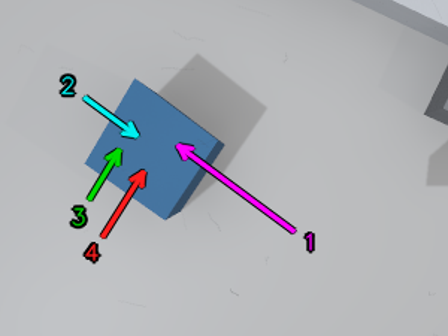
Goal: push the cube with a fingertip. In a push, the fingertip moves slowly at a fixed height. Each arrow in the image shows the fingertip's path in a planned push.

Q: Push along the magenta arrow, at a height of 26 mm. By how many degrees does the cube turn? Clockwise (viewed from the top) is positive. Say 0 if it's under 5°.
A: -28
